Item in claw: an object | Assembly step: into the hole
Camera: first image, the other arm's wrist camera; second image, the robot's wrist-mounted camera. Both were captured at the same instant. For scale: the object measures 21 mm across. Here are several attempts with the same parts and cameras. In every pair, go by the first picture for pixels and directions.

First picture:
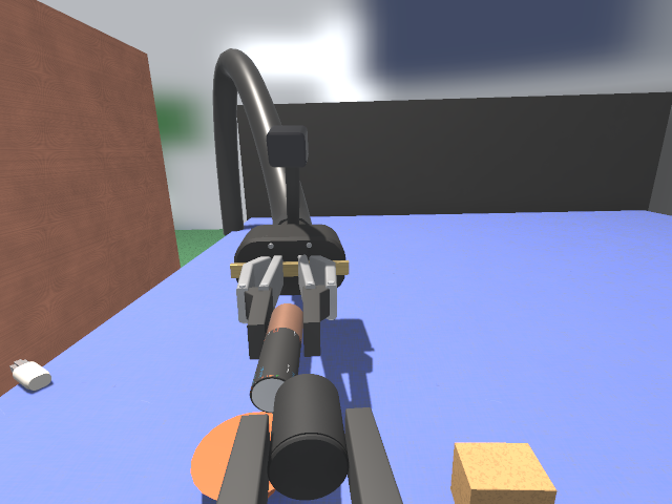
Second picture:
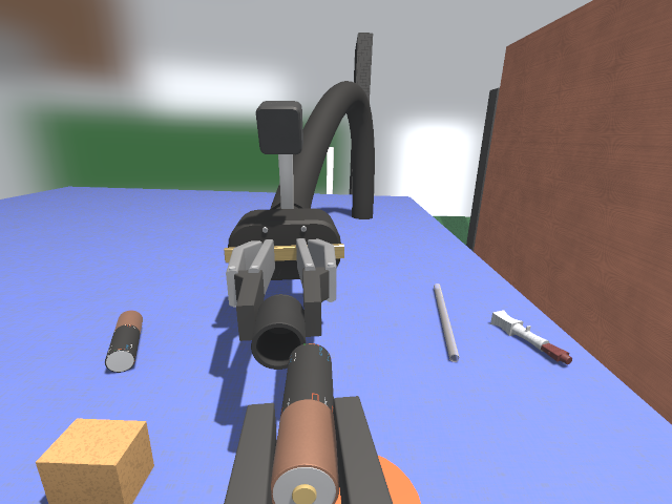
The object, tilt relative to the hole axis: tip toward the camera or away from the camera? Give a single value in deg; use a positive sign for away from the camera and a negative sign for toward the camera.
3
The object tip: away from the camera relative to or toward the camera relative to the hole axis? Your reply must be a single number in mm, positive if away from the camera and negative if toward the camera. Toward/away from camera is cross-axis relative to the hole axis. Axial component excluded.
5
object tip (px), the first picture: (272, 396)
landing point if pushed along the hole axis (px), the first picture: (271, 410)

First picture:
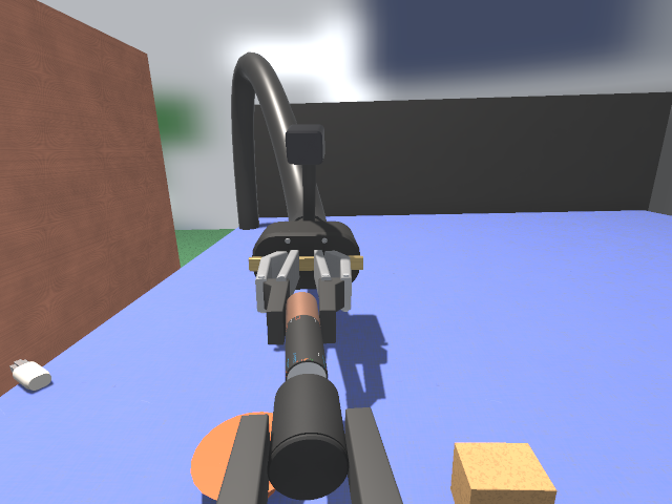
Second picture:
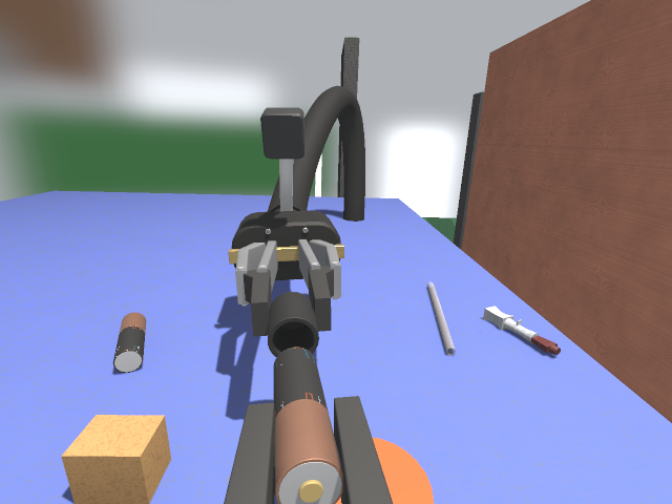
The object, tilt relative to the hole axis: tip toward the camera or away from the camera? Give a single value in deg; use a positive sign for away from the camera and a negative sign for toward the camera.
5
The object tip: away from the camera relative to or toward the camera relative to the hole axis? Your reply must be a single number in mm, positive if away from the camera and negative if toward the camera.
3
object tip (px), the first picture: (306, 378)
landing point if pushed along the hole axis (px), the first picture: (307, 405)

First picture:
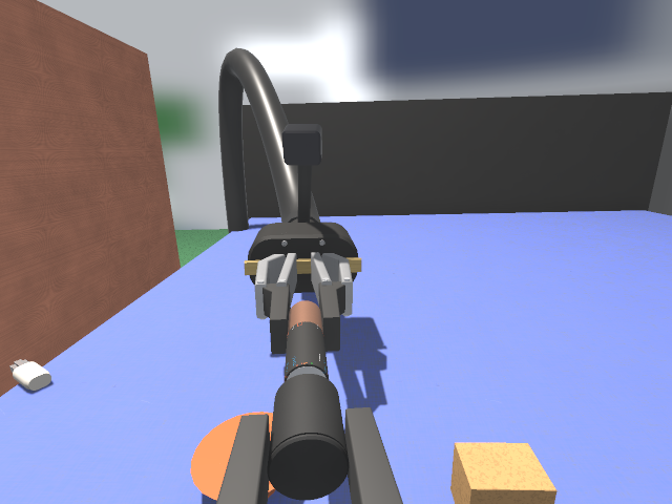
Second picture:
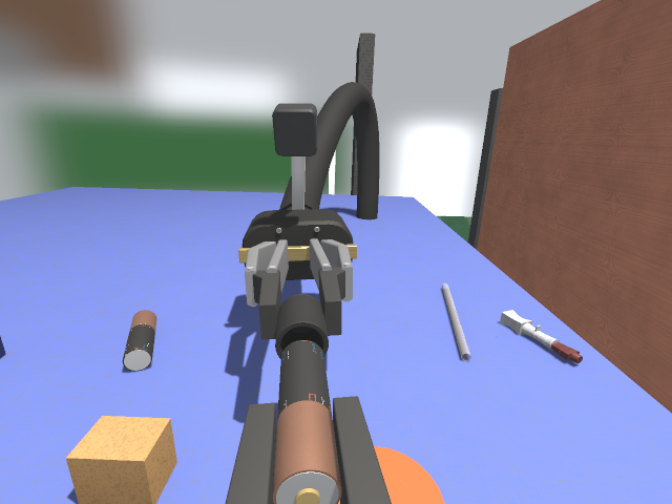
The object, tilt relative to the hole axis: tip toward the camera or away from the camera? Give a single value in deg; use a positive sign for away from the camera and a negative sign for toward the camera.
0
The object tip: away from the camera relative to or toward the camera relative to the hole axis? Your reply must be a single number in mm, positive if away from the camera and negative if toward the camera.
0
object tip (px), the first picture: (306, 384)
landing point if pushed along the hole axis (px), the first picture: (307, 400)

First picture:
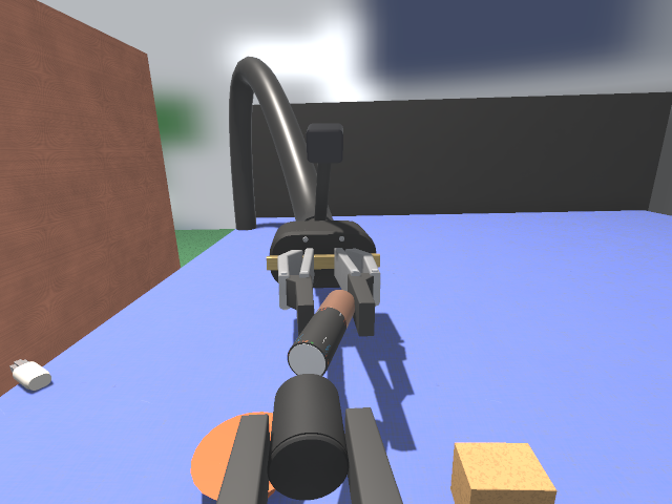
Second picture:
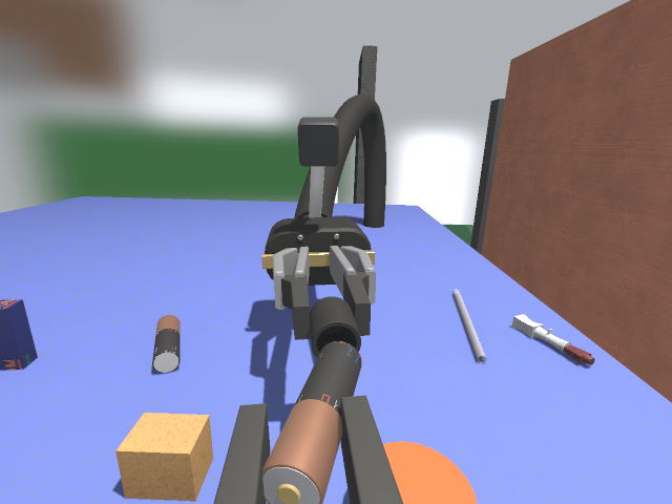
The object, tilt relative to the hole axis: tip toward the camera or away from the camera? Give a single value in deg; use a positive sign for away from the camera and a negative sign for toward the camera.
-1
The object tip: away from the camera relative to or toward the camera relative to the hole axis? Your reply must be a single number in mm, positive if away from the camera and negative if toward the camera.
-5
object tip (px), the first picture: (306, 361)
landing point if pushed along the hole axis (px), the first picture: (307, 391)

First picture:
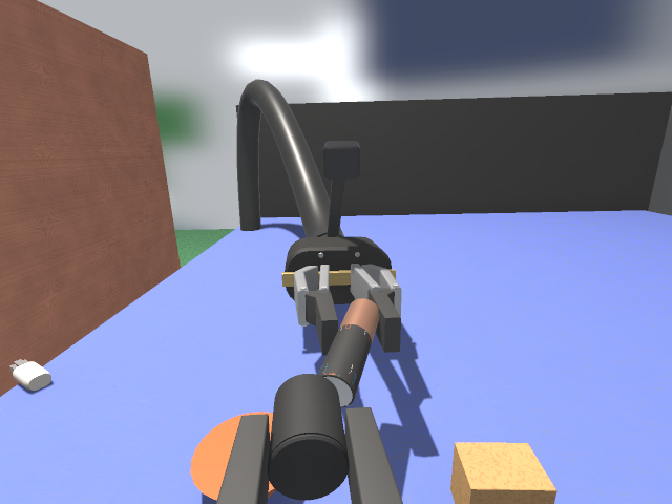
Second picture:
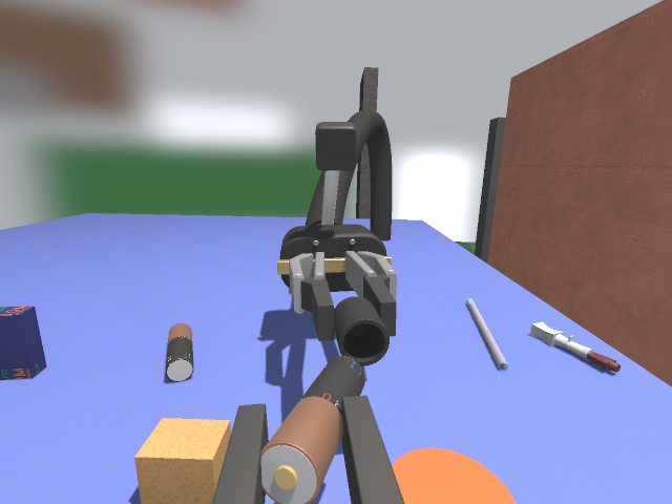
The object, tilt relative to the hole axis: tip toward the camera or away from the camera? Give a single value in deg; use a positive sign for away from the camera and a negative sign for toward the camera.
8
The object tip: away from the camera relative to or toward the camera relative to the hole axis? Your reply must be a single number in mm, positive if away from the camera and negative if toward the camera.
10
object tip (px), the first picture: (333, 392)
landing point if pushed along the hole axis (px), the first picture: (336, 415)

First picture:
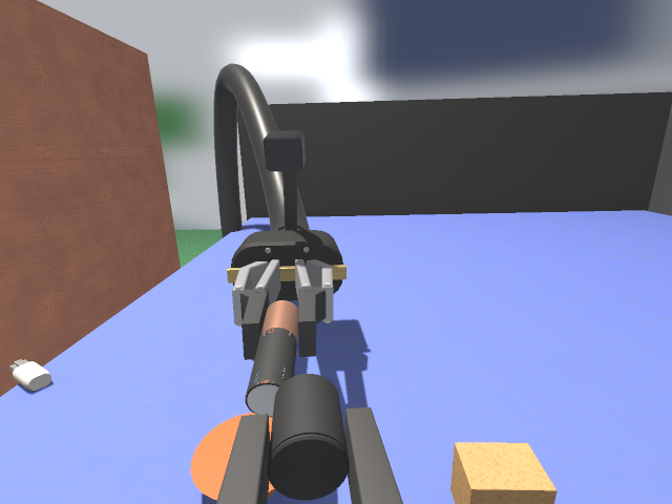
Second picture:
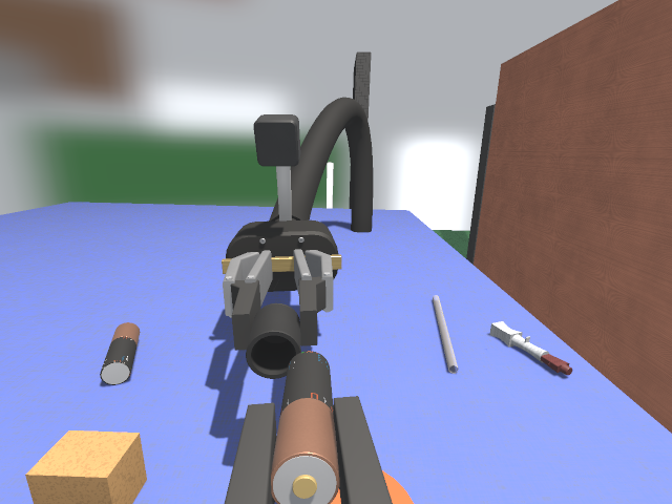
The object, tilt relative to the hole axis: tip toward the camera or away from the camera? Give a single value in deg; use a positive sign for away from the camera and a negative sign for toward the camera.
7
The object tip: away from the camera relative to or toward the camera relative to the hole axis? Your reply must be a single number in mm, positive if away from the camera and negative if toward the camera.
6
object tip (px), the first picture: (268, 401)
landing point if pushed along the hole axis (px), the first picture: (266, 413)
